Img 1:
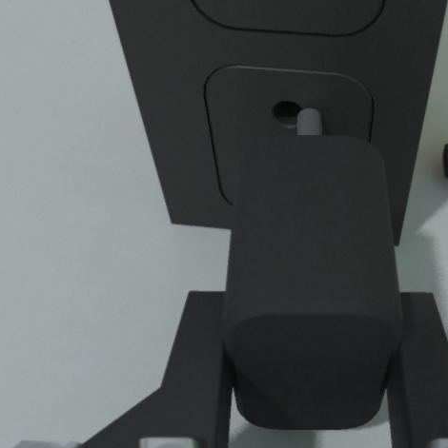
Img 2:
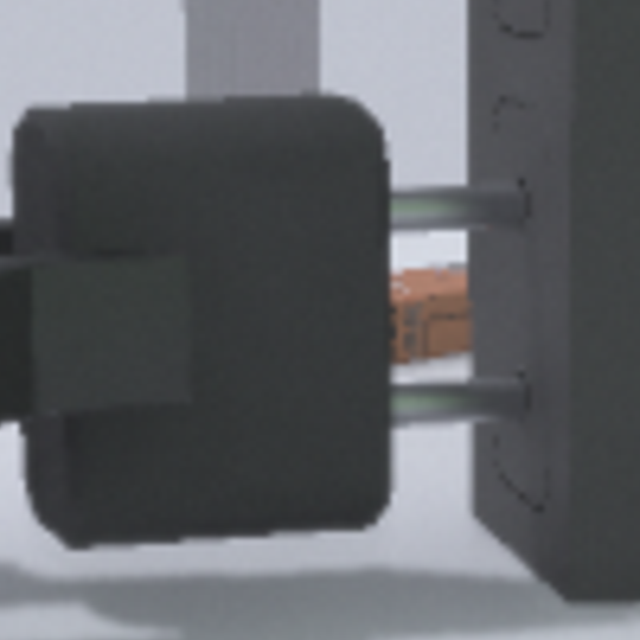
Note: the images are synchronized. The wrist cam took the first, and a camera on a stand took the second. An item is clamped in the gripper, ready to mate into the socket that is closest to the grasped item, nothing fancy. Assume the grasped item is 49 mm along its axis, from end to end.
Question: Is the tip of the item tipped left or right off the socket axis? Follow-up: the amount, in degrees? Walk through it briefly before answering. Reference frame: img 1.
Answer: Tip at x=308, y=154
30 mm back along its center line: x=309, y=278
If it were straight, that would be at x=285, y=276
The difference has a component of 23.8 px right
At about 5.99 px/mm, that's 23.8 / 5.99 = 4.0 mm
Its rear end leans asin(4.0 / 30) = 8° that way, so its tip points left
Final answer: 8° left
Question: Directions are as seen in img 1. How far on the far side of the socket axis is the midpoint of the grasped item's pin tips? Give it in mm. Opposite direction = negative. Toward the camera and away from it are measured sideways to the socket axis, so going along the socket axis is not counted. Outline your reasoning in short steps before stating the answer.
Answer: Img 1: tip at x=308, y=154, socket at x=289, y=152
Img 2: tip at x=523, y=301, socket at x=520, y=302
Let g be the gap along the axis, d the offset away from img 1's camera, and s the offset to the right in img 1
s ≈ 3.7 mm
In img 1 it looks -0.6 mm out along the axis: 0.68 g + 0.73 d - 0.02 s = -0.6
In img 2 it looks -0.3 mm out along the axis: 0.98 g + 0.05 d - 0.18 s = -0.3
Solving: g = 0.4 mm, d = -1.1 mm
Final answer: -1.1
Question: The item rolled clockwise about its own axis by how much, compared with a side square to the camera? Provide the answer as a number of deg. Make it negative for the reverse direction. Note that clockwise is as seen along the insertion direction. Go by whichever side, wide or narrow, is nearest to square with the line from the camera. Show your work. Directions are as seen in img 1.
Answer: Across its tip, its midline runs from x=297, y=153 to x=318, y=154
Square to the camera, that would run from x=297, y=154 to x=318, y=153
So it's rolled about 2° clockwise
Final answer: 2
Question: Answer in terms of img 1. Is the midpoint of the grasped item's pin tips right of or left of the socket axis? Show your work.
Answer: Tip at x=308, y=154, socket at x=289, y=152
Gap along the axis ≈ 0.4 mm
Pushed straight in, it lands at x=308, y=152
Its miss has a component of 18.8 px right
Scale that way ≈ 5.04 px/mm
Offset = 18.8 / 5.04 = 3.7 mm
Final answer: right
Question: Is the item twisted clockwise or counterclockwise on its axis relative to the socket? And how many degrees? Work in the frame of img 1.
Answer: 1° clockwise
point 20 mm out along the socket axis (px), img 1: x=272, y=228
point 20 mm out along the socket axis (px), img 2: x=321, y=308
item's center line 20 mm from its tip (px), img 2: x=327, y=312
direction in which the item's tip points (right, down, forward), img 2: [0.96, -0.09, 0.26]
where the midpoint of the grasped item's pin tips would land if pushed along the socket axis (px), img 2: x=527, y=301
